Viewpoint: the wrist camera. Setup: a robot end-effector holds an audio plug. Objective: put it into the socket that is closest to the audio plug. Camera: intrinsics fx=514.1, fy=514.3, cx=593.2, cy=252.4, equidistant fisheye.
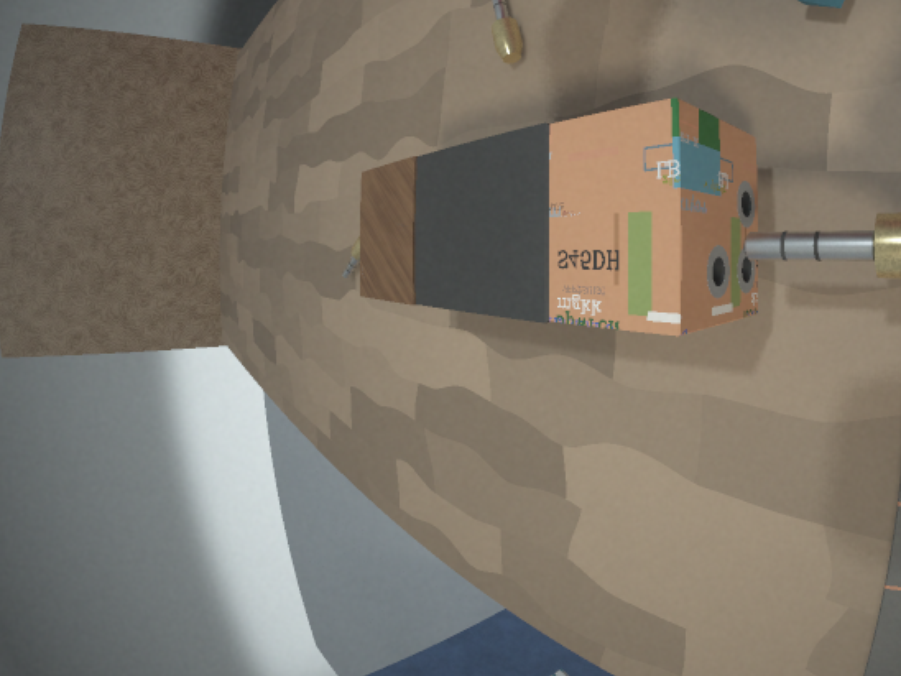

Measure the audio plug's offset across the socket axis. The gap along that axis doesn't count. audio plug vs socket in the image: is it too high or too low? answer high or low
high
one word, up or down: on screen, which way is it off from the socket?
up
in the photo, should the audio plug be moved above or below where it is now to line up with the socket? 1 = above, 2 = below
2
